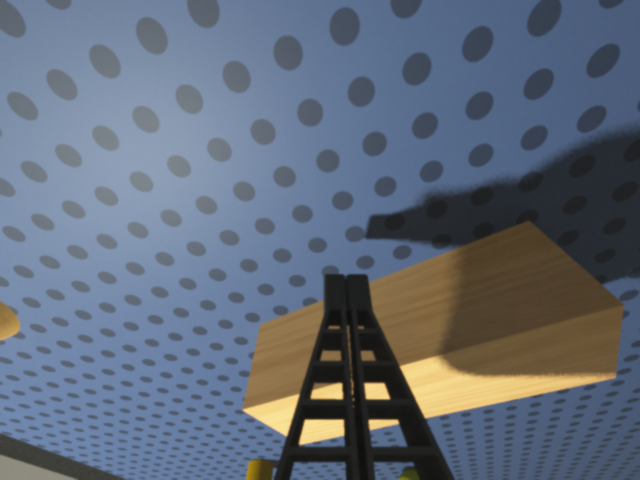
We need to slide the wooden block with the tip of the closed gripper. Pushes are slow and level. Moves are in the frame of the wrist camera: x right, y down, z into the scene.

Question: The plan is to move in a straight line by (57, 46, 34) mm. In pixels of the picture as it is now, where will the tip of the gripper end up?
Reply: (443, 358)

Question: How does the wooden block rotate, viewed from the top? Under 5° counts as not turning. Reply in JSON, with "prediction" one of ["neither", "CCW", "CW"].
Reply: {"prediction": "CW"}

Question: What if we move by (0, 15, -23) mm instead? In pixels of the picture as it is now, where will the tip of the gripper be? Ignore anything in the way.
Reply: (350, 339)

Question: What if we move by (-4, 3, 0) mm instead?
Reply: (336, 290)

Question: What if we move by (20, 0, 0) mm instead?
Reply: (391, 283)
